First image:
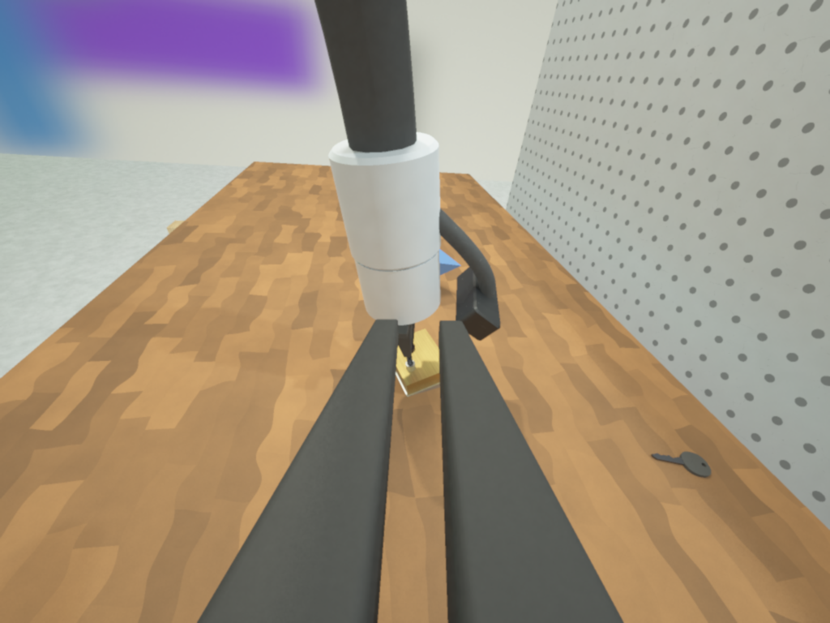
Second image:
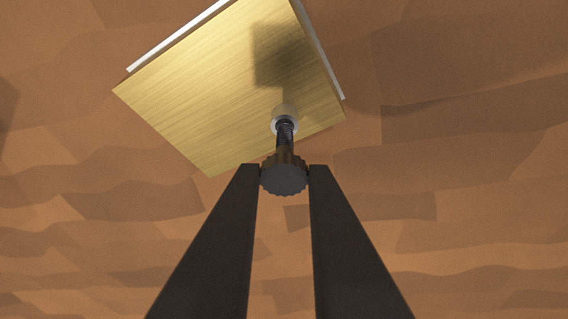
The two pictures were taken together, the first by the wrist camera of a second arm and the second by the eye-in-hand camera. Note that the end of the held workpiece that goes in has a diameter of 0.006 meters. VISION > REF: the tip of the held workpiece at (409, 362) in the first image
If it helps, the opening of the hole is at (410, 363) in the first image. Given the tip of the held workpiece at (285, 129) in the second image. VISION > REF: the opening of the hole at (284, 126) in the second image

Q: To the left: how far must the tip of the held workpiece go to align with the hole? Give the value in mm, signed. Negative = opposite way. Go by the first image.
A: -0.3
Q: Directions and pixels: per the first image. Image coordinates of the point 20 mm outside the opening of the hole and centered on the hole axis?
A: (408, 350)
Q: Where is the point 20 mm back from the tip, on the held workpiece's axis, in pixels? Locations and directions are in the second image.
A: (284, 169)
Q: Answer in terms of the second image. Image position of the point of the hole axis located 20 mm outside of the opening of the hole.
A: (283, 165)
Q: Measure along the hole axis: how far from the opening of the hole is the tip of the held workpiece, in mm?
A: 1.3 mm
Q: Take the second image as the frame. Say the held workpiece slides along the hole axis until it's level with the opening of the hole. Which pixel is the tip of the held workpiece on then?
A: (285, 127)
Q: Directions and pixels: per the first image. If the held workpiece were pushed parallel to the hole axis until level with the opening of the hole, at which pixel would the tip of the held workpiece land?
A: (410, 363)
